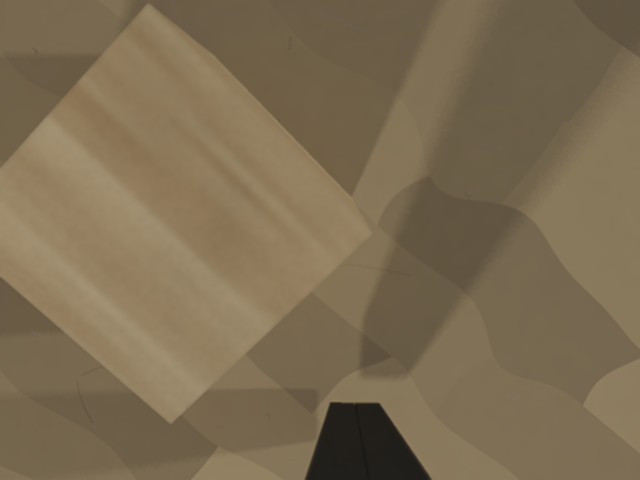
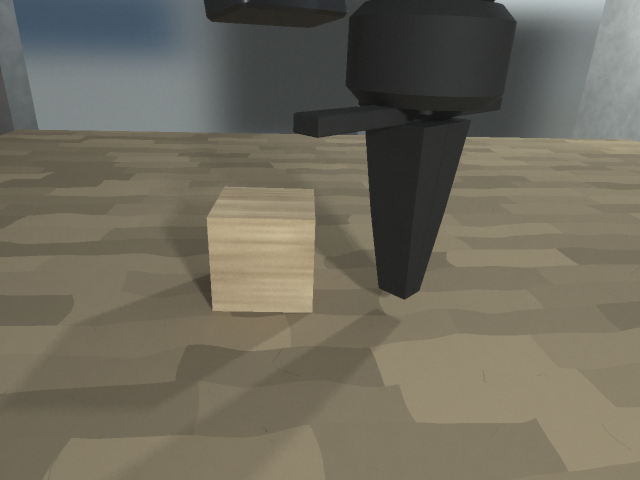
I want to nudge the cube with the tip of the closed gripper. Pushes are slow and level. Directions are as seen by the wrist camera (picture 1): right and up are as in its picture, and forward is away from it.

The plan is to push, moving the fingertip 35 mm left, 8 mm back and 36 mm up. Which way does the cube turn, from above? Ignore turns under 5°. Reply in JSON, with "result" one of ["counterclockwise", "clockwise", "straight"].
{"result": "clockwise"}
